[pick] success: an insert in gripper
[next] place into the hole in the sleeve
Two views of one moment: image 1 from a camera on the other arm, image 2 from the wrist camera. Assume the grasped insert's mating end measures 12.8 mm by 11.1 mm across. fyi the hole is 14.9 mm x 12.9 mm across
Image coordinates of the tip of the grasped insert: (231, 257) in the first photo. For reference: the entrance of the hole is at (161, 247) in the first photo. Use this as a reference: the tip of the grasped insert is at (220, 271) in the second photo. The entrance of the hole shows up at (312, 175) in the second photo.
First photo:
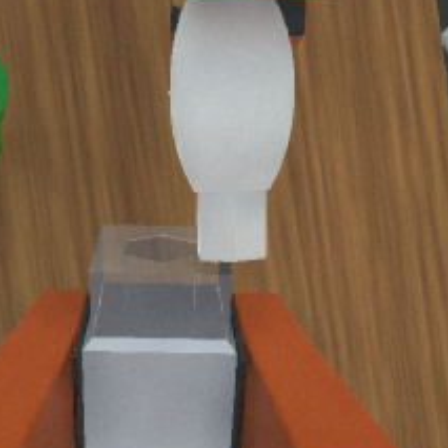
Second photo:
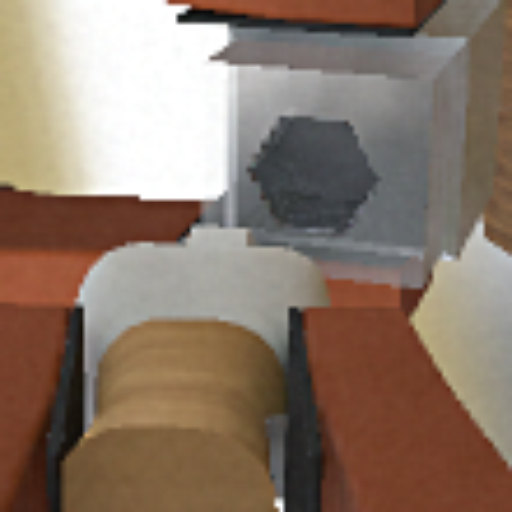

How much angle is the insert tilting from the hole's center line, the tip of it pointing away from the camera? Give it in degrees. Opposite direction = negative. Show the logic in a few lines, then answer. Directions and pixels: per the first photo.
If it were straight, the insert would be seen about 70° from end-on
It's seen about 84° from end-on
Its tail end leans 84 - 70 = 14° away from the camera, so its tip points towards the camera
So: -14

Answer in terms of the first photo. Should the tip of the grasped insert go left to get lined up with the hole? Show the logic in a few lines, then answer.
Tip at (231, 257), hole at (161, 247)
Gap along the axis ≈ 2.0 mm
Pushed straight in, it lands at (230, 268)
Its miss has a component of 70.1 px right
Scale that way ≈ 5.6 px/mm
Offset = 70.1 / 5.6 = 12.5 mm
So: yes

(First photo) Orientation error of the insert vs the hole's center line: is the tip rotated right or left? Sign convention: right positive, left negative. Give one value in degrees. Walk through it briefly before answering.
Tip at (231, 257)
30 mm back along its center line: (227, 74)
If it were straight, that would be at (242, 73)
The difference has a component of 12.9 px left
At about 6.33 px/mm, that's 12.9 / 6.33 = 2.0 mm
Its tail end leans asin(2.0 / 30) = 4° that way, so its tip points right
So: 4

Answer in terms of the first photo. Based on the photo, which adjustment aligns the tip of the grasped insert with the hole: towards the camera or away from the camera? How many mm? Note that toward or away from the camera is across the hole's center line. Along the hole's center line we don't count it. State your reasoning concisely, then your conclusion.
The first photo: tip at (231, 257), hole at (161, 247)
The second photo: tip at (220, 271), hole at (312, 175)
Let g be the gap along the axis, d the offset away from the first photo's camera, and s the offset to the right in the first photo
s ≈ 12.5 mm
In the first photo it looks -1.5 mm out along the axis: 0.94 g + 0.33 d - 0.02 s = -1.5
In the second photo it looks -0.6 mm across the axis (right is positive): 0.81 d + 0.58 s = -0.6
Solving: g = 2.1 mm, d = -9.7 mm
So: away, 9.7 mm

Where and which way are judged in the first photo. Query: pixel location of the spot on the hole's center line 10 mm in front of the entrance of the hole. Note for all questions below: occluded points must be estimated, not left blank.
(162, 194)

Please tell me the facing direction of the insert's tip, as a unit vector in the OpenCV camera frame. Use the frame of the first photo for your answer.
[0.04, 0.98, 0.19]

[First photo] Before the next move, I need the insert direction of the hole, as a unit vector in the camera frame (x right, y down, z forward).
[-0.01, 0.91, 0.42]

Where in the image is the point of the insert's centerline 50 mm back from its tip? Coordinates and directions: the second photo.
(183, 442)

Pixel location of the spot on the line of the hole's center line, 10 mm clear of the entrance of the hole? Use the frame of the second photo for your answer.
(289, 202)

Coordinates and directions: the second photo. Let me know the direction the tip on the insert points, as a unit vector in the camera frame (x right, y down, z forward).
[0.09, -0.32, 0.94]

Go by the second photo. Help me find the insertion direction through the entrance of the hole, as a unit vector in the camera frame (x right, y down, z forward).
[0.33, -0.36, 0.87]

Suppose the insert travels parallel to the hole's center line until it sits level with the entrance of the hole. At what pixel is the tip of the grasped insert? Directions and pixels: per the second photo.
(225, 265)
